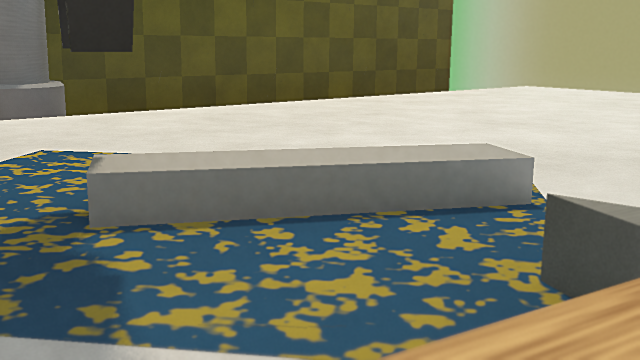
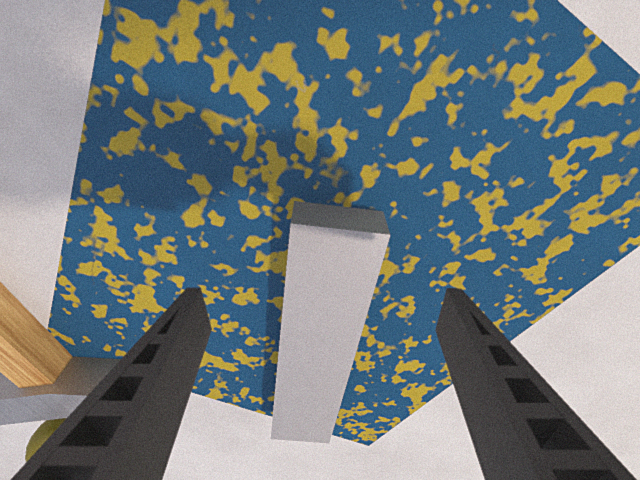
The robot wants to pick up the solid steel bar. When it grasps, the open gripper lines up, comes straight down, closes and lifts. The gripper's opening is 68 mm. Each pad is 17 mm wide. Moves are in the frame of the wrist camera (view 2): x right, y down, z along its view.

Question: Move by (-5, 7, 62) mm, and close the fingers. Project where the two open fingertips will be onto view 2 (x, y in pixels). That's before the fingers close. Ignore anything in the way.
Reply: (241, 296) and (384, 297)

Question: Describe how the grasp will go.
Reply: It swings in the fingers, since they grip too far from its center of mass.

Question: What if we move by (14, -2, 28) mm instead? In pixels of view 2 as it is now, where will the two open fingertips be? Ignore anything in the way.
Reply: (267, 289) and (449, 289)

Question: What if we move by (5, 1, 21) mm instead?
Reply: (241, 300) and (433, 301)
